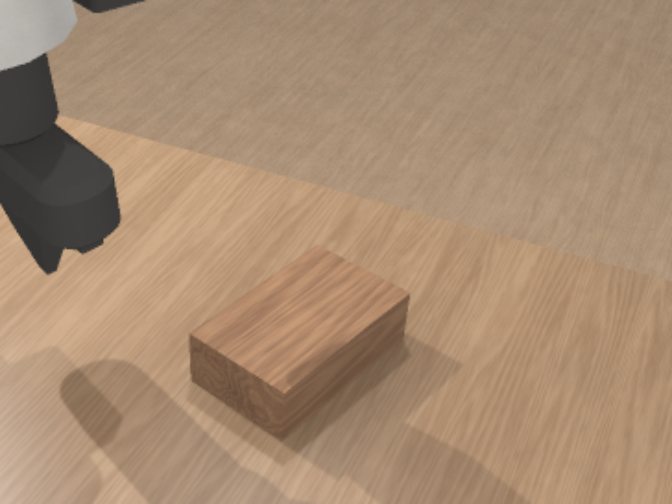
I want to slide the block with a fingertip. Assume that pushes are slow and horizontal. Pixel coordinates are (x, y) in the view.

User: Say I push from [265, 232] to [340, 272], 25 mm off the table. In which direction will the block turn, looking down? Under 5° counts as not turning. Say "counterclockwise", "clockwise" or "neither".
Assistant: clockwise
